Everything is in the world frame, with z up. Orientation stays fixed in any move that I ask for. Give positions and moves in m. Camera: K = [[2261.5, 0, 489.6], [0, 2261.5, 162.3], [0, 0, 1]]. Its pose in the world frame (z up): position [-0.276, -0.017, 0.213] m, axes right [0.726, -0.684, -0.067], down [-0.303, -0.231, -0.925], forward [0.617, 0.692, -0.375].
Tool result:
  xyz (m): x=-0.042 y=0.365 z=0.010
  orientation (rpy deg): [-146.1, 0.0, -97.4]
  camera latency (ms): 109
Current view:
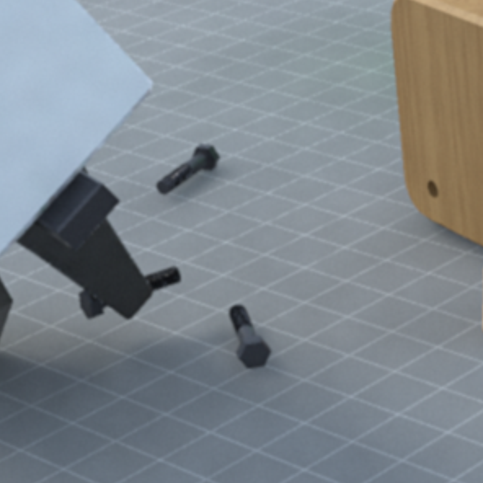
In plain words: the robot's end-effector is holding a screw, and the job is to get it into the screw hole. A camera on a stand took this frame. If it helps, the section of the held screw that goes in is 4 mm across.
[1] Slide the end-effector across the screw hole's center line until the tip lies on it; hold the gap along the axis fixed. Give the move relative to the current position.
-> x=0.000 y=-0.001 z=0.000
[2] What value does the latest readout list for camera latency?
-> 109 ms
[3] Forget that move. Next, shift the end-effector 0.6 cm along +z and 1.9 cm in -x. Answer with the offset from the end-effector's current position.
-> x=-0.019 y=0.000 z=0.006
